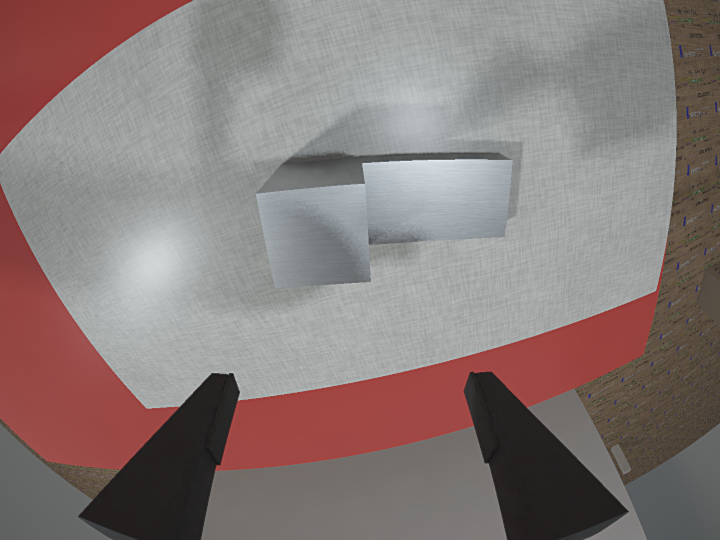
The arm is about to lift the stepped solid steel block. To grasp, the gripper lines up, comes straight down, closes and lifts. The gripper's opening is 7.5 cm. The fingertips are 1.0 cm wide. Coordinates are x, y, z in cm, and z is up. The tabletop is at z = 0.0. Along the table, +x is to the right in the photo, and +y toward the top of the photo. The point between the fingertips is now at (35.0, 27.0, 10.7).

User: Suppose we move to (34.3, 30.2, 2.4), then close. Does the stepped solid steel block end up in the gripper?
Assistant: Yes.
